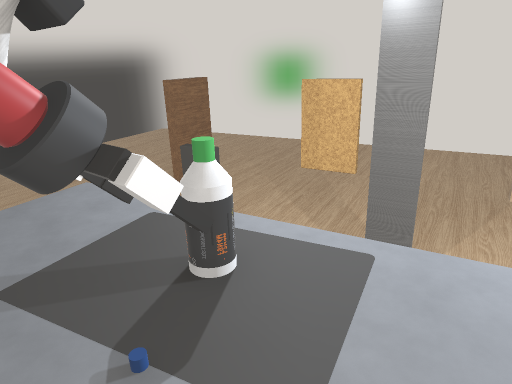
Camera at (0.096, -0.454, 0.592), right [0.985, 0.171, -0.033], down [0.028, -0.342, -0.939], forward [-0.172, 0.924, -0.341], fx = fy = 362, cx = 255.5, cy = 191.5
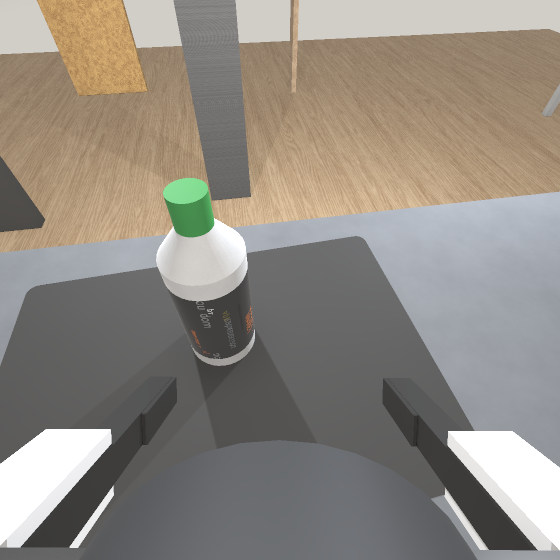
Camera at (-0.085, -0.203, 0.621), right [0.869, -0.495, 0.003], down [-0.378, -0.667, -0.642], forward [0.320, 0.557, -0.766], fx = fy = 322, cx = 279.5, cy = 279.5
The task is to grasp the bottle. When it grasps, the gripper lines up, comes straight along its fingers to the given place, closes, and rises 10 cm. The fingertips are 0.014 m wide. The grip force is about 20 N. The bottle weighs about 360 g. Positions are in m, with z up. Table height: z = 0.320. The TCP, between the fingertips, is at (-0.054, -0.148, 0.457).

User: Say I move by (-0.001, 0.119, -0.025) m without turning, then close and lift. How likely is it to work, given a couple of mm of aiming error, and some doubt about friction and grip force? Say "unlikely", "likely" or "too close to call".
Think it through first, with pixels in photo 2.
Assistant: Open fingertips: (135, 272) and (270, 272)
Their height above the table: 0.112 m
Way in: clear.
The fingers overlap it by 0.030 m from their tips.
Width at the pads: 0.066 m
Once gripped, the pads press on it about 5° from head-on.
Weight: about 360 g
Center of mass: (212, 293)
The pads can hold that.
Answer: likely
